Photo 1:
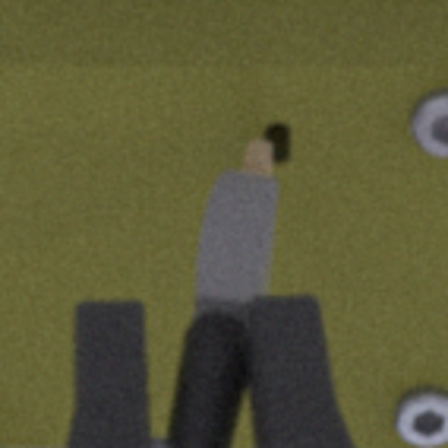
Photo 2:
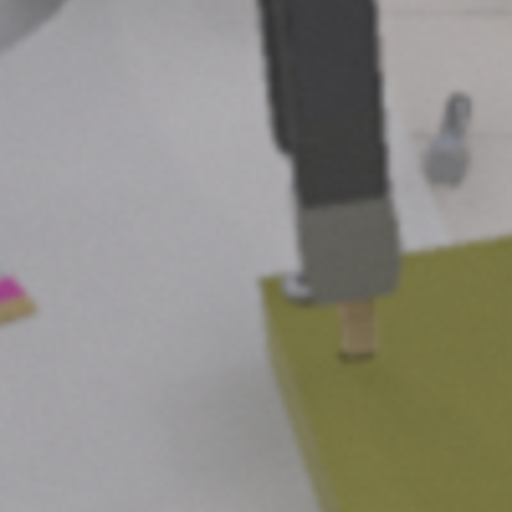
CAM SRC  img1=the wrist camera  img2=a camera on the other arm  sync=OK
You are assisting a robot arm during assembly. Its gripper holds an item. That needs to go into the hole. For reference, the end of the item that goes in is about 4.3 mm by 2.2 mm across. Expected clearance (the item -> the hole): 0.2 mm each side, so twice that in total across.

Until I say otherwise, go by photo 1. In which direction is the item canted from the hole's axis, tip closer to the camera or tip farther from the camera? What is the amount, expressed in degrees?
4° farther
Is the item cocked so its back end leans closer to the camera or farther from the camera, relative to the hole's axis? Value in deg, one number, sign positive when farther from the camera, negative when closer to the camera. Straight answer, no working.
-4
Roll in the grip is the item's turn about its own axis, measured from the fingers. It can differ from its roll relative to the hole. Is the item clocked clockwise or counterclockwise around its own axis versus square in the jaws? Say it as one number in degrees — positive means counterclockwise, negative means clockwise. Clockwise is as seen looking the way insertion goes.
-4
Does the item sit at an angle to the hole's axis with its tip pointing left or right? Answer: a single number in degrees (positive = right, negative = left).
9
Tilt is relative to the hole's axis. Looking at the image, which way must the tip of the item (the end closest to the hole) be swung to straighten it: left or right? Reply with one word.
left
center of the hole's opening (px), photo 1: x=277, y=143
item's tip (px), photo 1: x=259, y=159
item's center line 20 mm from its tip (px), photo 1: x=231, y=288
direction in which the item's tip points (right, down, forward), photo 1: [0.18, -0.37, 0.91]
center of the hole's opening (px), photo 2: x=357, y=354
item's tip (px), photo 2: x=361, y=347
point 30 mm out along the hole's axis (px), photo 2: x=336, y=135
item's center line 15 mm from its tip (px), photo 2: x=349, y=253
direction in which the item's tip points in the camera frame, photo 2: [0.03, 0.64, 0.77]
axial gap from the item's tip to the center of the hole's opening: 2.0 mm
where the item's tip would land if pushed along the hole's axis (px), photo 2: x=362, y=361
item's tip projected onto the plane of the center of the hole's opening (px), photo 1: x=258, y=146
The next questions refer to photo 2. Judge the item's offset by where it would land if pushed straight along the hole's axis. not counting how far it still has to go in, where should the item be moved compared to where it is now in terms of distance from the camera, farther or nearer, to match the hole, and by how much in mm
farther, 1.7 mm
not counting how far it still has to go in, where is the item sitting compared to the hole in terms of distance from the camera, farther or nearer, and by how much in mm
nearer, 1.7 mm
